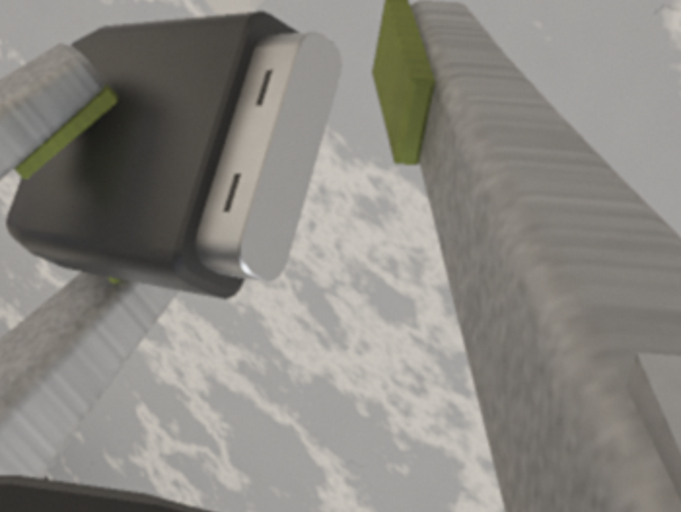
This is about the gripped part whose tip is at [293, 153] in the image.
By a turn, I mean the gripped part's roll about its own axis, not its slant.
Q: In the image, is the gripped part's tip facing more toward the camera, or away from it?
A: Toward

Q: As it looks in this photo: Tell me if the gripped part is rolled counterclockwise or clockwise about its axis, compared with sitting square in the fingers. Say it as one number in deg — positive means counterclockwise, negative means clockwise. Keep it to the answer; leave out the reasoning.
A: 22
